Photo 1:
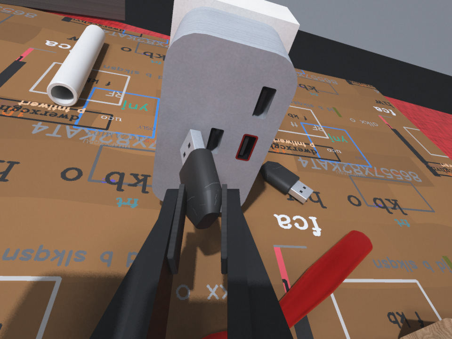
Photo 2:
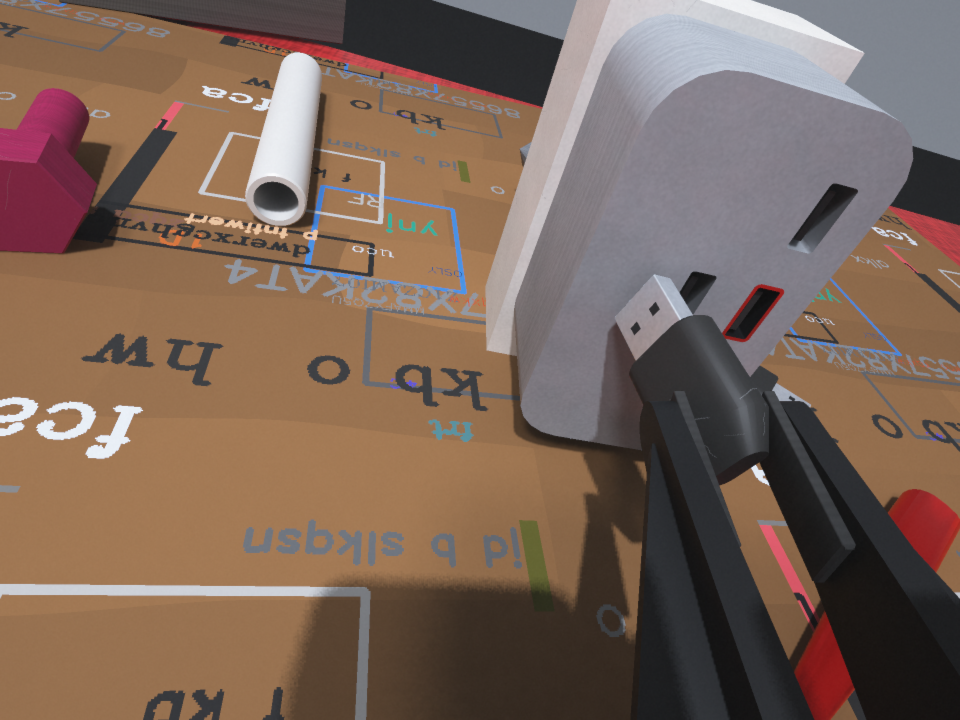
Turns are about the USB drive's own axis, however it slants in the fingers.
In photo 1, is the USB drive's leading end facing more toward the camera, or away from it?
away

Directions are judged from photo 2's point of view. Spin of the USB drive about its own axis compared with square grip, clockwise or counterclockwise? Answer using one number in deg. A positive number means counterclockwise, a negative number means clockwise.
-27.2

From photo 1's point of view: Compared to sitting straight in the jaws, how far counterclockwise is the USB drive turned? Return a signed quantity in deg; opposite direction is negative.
-27.2

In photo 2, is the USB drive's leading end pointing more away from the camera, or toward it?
away

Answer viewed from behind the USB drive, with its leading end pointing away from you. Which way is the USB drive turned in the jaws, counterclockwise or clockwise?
clockwise
